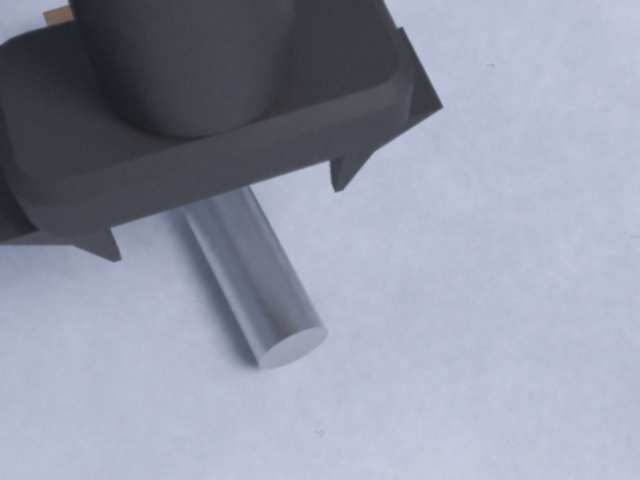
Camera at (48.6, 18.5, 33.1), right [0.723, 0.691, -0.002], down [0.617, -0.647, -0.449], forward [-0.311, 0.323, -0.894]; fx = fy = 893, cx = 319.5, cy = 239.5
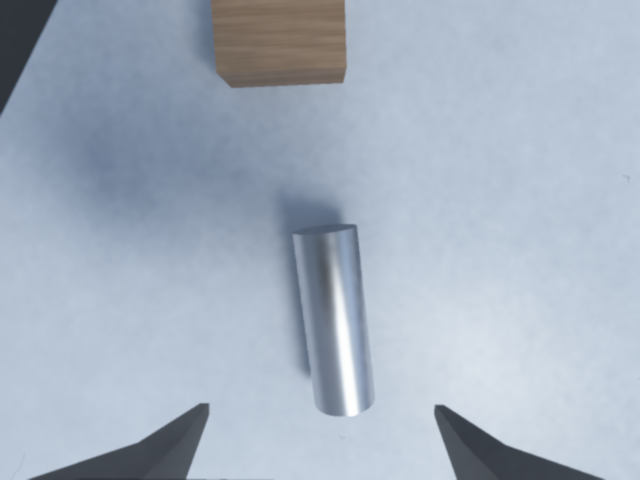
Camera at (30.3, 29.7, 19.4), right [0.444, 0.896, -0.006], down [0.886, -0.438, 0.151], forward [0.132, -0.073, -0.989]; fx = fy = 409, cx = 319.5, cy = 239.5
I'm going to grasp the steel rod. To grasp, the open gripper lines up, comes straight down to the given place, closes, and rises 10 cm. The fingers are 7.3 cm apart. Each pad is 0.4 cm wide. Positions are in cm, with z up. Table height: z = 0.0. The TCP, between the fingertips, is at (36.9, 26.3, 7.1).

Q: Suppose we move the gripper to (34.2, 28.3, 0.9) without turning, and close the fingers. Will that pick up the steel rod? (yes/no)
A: yes
